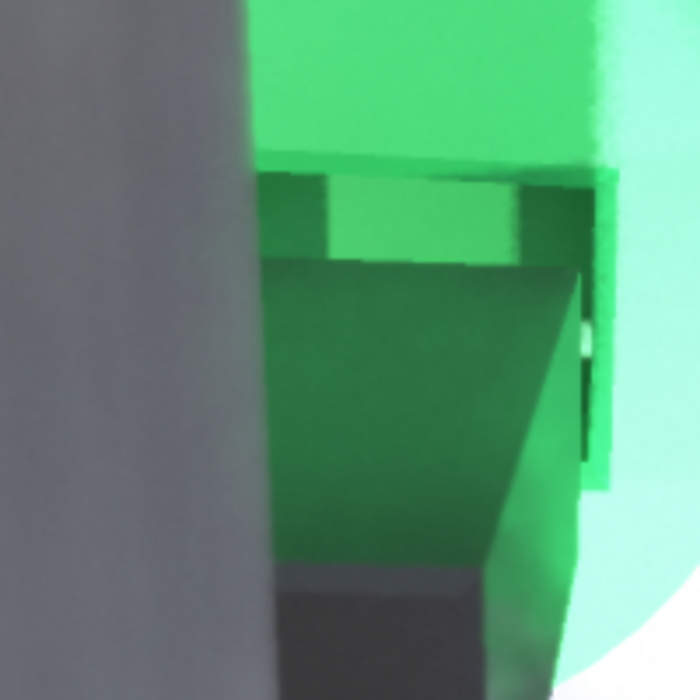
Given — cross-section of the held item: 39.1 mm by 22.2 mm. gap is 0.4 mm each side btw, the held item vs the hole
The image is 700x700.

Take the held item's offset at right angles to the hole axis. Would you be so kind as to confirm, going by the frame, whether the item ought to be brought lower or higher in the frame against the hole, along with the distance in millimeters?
Higher, 3.3 mm
